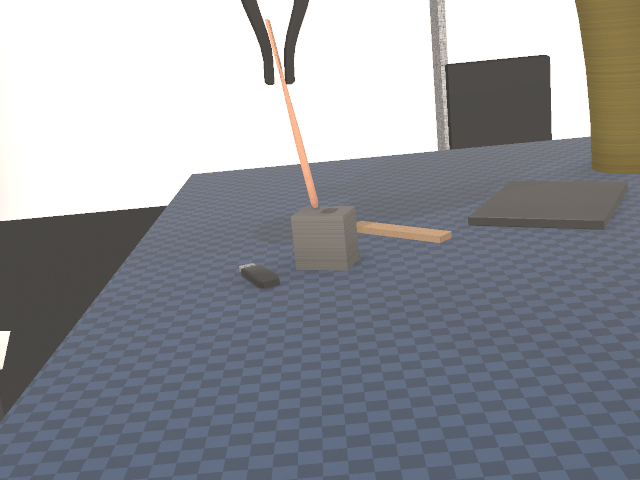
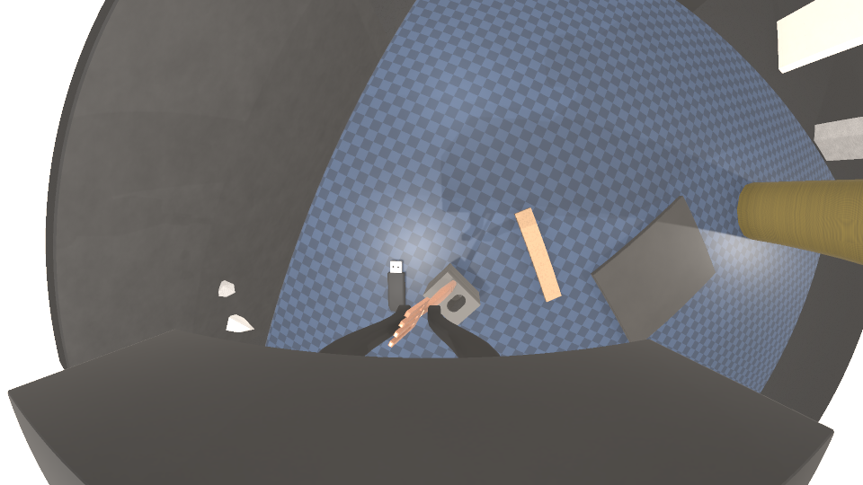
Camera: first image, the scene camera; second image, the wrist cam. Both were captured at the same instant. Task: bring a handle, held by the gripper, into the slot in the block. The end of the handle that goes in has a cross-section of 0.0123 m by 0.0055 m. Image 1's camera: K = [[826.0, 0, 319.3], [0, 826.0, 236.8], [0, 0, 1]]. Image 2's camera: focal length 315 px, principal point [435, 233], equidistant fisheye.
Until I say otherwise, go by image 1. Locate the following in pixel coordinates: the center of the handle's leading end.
[315, 207]
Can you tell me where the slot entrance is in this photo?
[329, 210]
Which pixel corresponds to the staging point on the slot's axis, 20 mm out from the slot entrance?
[327, 185]
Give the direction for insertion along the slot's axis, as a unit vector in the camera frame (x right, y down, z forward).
[0.09, 0.96, 0.26]
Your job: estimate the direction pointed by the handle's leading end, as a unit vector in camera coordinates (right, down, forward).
[0.25, 0.95, 0.18]
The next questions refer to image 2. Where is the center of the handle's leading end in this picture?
[452, 286]
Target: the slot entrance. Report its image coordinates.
[456, 303]
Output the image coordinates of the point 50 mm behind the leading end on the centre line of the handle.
[441, 294]
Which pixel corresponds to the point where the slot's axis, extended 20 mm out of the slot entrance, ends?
[455, 310]
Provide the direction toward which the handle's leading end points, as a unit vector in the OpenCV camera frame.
[0.20, 0.04, 0.98]
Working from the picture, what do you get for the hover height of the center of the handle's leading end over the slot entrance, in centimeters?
0.08 cm
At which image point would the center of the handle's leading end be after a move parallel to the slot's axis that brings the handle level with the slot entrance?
[452, 285]
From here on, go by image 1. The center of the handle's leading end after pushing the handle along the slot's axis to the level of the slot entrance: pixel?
[315, 208]
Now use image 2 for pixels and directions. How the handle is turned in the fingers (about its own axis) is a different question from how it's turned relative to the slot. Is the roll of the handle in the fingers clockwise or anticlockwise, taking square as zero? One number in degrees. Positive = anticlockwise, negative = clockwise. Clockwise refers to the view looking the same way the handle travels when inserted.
-29
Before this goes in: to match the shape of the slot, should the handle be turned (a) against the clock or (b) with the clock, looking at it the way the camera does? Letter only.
b
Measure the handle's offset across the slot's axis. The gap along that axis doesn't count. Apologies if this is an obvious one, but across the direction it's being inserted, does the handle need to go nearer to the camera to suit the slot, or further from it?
further
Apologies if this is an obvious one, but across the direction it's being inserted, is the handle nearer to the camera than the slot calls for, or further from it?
nearer
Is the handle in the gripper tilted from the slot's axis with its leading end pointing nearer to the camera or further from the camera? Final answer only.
Further
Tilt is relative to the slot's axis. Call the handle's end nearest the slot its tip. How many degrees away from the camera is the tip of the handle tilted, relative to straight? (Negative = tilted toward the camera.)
7°
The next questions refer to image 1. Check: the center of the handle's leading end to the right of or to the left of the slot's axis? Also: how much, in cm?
Left, 1.05 cm
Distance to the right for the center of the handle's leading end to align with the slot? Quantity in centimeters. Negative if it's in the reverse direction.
1.05
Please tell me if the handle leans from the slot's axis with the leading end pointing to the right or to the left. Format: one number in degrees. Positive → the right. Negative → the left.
9
